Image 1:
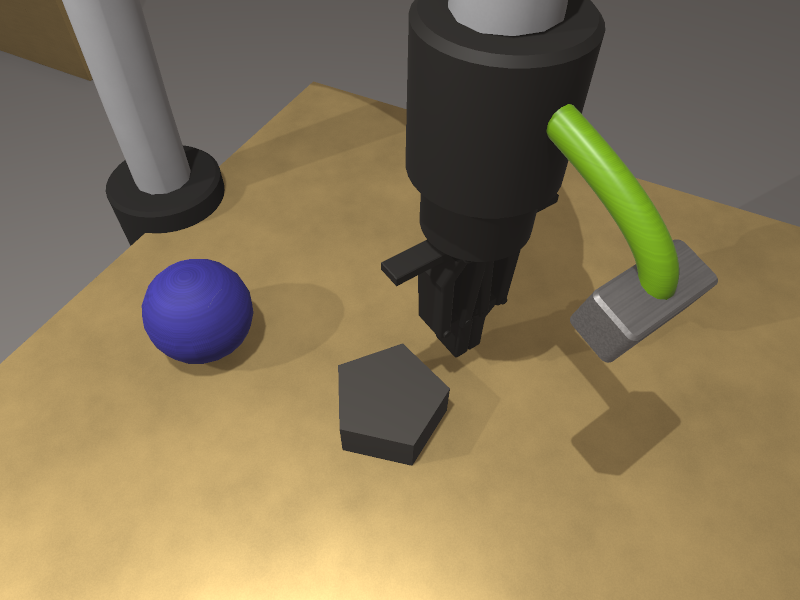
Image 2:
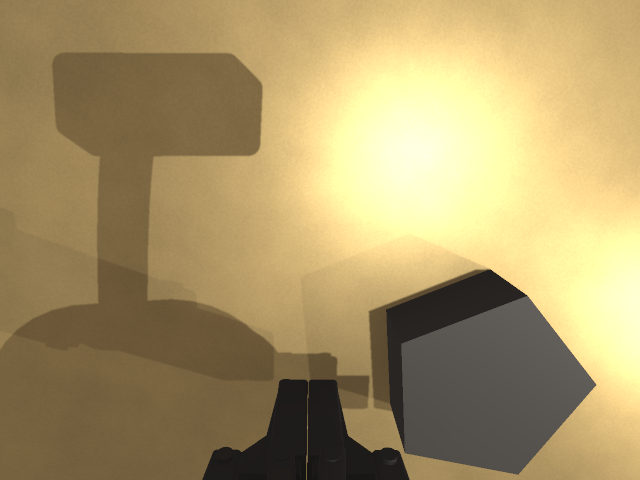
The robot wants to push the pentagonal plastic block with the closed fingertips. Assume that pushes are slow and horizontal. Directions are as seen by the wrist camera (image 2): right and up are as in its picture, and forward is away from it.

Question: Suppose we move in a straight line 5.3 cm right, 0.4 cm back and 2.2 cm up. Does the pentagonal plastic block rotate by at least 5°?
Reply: Yes

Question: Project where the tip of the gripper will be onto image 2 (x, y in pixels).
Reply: [459, 346]

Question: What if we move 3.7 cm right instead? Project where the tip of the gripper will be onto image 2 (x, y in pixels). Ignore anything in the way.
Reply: [411, 405]

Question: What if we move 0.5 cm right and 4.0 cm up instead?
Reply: [322, 294]

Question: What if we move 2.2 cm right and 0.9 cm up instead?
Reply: [369, 380]

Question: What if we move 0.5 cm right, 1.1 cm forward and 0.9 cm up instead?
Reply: [321, 368]
